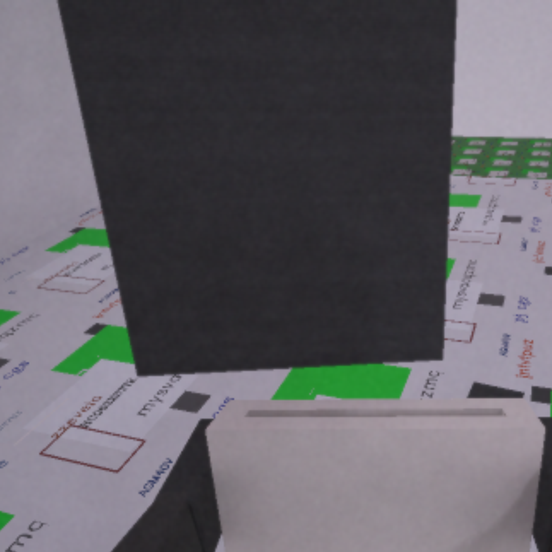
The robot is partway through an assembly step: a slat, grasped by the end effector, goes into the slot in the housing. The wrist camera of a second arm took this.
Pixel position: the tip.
x=295, y=366
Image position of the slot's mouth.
x=374, y=412
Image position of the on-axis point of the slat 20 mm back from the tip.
x=284, y=237
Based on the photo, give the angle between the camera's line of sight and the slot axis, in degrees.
67°
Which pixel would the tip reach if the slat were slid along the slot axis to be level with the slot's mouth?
x=301, y=437
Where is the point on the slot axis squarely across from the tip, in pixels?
x=373, y=347
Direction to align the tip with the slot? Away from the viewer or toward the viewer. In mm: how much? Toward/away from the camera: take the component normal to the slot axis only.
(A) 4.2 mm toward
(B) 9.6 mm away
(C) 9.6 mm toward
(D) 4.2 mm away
B
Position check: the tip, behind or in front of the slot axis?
in front
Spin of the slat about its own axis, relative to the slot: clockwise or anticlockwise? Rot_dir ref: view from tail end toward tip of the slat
anticlockwise
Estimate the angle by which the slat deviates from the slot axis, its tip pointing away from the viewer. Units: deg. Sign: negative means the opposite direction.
0
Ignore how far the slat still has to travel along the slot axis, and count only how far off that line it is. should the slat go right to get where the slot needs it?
yes
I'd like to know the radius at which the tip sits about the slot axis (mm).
16.7 mm
